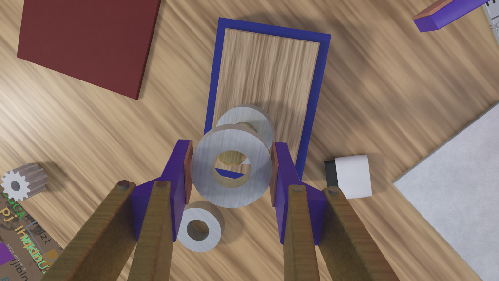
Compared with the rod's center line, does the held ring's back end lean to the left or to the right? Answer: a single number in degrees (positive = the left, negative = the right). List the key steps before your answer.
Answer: Leading end at (232, 161)
10 mm back along its center line: (231, 166)
If it were straight, that would be at (228, 166)
The difference has a component of 3.6 px to the right
At about 1.91 px/mm, that's 3.6 / 1.91 = 1.9 mm
Its back end leans asin(1.9 / 10) = 11° that way, so its leading end points to the left
So: -11
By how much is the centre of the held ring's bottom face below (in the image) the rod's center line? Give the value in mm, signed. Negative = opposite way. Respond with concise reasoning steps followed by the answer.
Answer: Leading end at (232, 161), rod at (230, 151)
Gap along the axis ≈ 17.4 mm
Pushed straight on, it lands at (238, 152)
Its miss has a component of 1.3 px toward the bottom of the picture
Scale that way ≈ 1.65 px/mm
Offset = 1.3 / 1.65 = 0.8 mm
So: 0.8
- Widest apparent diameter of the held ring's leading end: 76 px
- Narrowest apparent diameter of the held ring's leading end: 73 px
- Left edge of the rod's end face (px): (217, 150)
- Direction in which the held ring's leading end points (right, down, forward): [-0.03, -0.23, 0.97]
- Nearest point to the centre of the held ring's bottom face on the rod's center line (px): (223, 159)
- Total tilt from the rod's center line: 11 deg
